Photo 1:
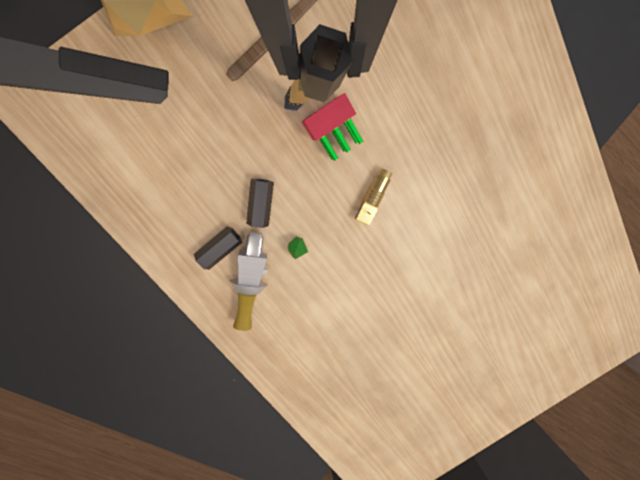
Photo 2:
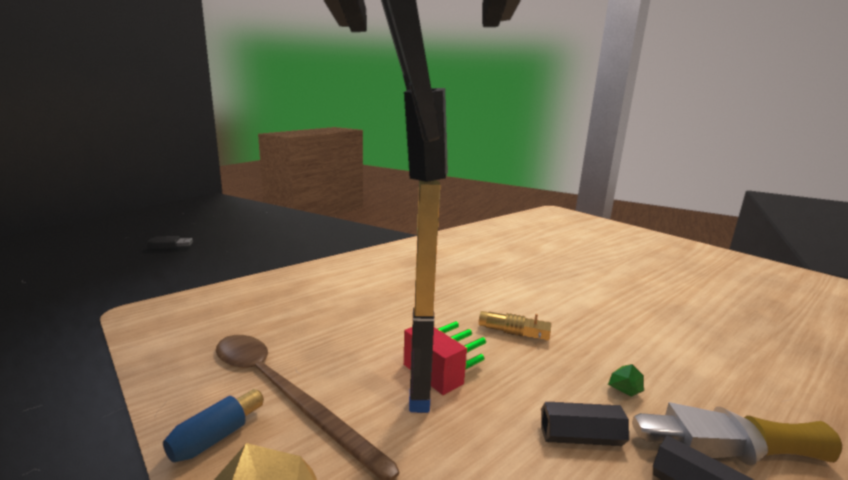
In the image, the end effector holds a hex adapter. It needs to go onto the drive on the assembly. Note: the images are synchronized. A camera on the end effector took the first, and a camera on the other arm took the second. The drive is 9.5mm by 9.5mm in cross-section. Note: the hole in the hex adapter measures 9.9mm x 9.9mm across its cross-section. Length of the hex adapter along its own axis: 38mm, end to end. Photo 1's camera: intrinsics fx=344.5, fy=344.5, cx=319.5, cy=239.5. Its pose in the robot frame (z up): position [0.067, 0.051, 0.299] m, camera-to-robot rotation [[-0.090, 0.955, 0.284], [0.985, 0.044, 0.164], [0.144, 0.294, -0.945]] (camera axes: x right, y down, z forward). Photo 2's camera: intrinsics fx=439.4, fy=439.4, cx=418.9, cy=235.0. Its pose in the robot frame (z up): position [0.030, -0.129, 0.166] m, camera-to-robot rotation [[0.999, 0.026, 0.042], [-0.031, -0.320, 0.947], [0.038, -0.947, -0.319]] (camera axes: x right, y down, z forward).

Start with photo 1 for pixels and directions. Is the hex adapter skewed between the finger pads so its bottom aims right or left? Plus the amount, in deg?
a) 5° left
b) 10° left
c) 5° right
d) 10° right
a
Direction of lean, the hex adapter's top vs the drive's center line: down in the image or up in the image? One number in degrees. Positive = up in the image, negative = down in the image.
+6
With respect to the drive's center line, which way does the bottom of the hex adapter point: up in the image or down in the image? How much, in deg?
Down, 6°
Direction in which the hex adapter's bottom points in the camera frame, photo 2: [0.06, 0.91, 0.40]
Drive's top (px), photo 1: [309, 80]
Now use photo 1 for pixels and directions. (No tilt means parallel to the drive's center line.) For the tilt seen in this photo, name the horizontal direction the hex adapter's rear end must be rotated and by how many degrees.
Right, 4°
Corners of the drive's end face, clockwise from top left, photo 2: [418, 180], [439, 180], [440, 185], [419, 184]
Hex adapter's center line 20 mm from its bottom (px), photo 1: [322, 68]
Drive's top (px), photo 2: [429, 182]
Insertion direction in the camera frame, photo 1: [-0.14, -0.29, 0.94]
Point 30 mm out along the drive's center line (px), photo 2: [432, 114]
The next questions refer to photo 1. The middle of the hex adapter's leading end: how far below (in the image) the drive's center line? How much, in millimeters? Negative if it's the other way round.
0
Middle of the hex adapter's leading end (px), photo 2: [429, 176]
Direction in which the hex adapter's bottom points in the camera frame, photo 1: [-0.07, -0.20, 0.98]
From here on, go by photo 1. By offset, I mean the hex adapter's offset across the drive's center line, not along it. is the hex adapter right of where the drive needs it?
yes
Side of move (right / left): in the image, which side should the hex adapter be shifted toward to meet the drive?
Left
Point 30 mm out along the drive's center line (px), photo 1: [317, 69]
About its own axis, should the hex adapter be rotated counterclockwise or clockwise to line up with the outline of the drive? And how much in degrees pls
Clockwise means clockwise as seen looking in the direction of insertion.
Counterclockwise, 10°
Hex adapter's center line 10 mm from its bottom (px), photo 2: [427, 154]
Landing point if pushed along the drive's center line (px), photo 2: [428, 180]
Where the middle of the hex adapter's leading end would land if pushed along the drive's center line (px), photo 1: [318, 81]
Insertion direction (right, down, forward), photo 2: [-0.04, 0.95, 0.32]
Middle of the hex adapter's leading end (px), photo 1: [319, 81]
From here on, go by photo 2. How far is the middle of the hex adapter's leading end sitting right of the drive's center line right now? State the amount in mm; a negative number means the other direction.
0
